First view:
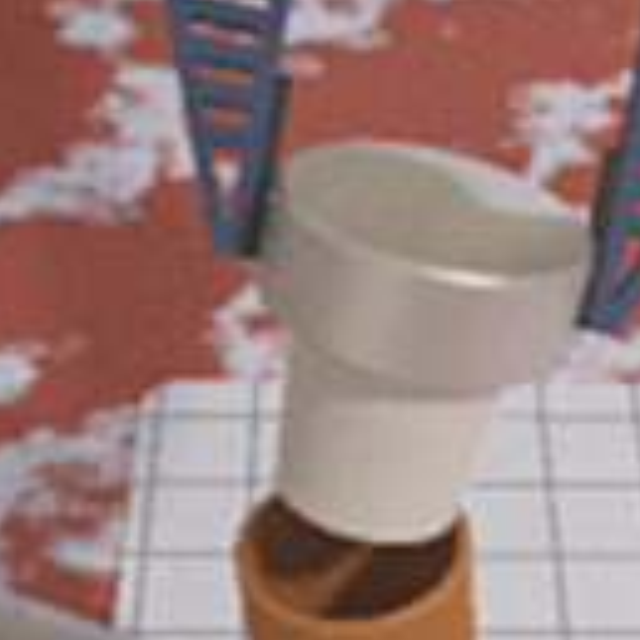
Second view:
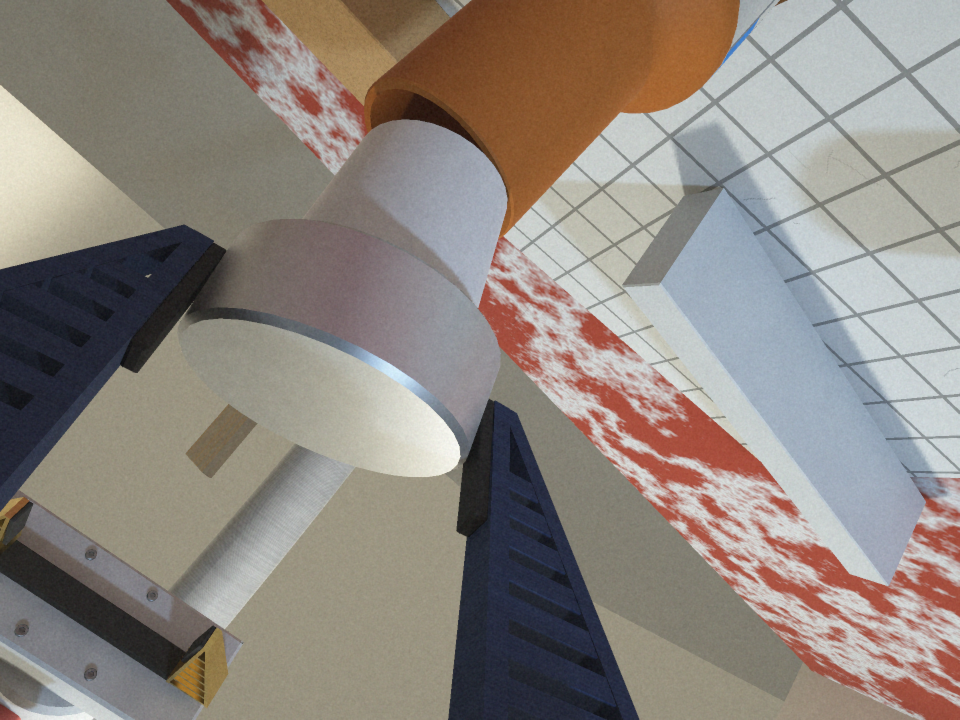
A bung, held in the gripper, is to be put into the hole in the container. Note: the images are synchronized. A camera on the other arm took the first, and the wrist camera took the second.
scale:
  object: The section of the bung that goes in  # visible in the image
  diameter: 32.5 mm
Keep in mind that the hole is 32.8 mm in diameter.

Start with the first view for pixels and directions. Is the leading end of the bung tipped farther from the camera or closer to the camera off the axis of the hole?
closer

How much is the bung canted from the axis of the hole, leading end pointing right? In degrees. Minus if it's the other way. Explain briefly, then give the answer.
Leading end at x=365, y=489
30 mm back along its center line: x=410, y=314
If it were straight, that would be at x=350, y=334
The difference has a component of 61.7 px right
At about 7.06 px/mm, that's 61.7 / 7.06 = 8.7 mm
Its back end leans asin(8.7 / 30) = 17° that way, so its leading end points left
Final answer: -17

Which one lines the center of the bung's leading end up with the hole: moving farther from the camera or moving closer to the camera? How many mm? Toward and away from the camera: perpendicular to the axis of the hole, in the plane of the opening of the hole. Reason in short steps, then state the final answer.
The first view: leading end at x=365, y=489, hole at x=352, y=542
The second view: leading end at x=431, y=185, hole at x=435, y=167
Let g be the gap along the axis, d the offset away from the first view's camera, and s the offset to the right in the first view
s ≈ 2.8 mm
In the first view it looks 8.0 mm out along the axis: 0.71 g + 0.7 d - 0.01 s = 8.0
In the second view it looks 2.6 mm out along the axis: 0.88 g - 0.48 d - 0.09 s = 2.6
Solving: g = 6.1 mm, d = 5.3 mm
Final answer: closer, 5.3 mm

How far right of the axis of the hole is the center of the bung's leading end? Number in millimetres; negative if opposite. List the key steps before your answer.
Leading end at x=365, y=489, hole at x=352, y=542
Gap along the axis ≈ 6.1 mm
Pushed straight in, it lands at x=368, y=517
Its miss has a component of 18.3 px right
Scale that way ≈ 6.5 px/mm
Offset = 18.3 / 6.5 = 2.8 mm
Final answer: +2.8

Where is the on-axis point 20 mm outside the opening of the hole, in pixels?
x=342, y=446

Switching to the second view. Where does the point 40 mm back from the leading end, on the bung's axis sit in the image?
x=340, y=369

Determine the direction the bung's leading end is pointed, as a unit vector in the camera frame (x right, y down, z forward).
[0.32, -0.82, 0.48]

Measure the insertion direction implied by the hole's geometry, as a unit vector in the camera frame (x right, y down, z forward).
[0.62, -0.70, 0.34]

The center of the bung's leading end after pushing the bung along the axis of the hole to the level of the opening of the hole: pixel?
x=453, y=164
